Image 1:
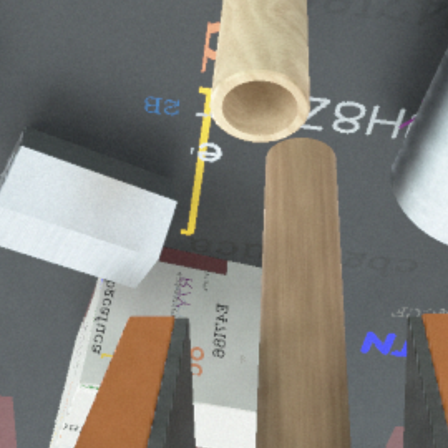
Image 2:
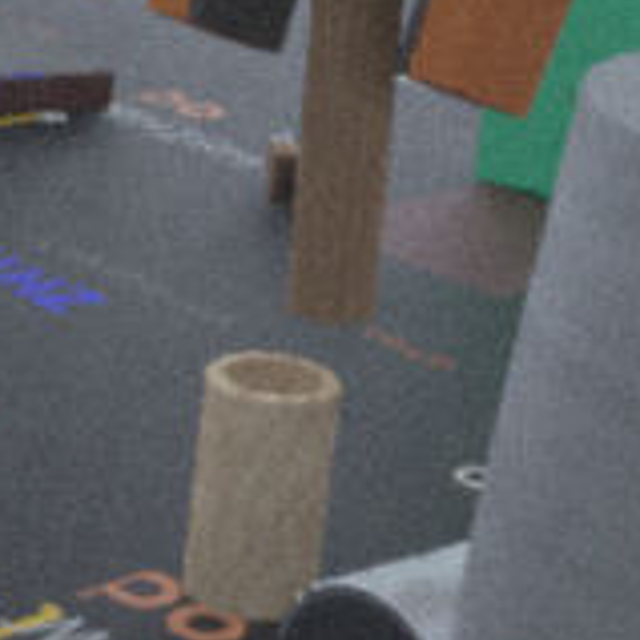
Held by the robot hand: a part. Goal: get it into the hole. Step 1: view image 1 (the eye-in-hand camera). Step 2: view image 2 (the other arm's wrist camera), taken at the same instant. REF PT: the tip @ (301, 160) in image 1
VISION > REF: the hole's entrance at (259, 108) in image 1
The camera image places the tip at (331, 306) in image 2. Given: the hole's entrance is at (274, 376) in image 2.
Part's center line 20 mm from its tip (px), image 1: (302, 293)
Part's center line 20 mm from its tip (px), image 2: (345, 139)
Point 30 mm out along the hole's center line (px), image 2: (304, 126)
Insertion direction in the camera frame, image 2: [-0.08, 0.95, 0.30]
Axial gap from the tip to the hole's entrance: 1.04 cm
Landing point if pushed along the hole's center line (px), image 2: (320, 392)
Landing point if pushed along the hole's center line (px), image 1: (300, 108)
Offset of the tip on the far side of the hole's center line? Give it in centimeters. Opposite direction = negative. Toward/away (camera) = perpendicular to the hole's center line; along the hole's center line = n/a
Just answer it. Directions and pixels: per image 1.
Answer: -0.02
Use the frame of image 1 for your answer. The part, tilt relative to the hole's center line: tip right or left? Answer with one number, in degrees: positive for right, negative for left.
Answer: 0
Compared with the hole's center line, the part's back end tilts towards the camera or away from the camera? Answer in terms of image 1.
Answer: Away
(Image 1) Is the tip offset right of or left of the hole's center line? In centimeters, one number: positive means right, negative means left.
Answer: 0.63
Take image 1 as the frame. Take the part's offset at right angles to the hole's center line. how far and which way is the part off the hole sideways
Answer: 6.3 mm right
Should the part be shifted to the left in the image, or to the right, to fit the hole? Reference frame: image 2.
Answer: It should be shifted to the left.
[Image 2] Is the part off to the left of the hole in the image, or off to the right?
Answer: It's off to the right.
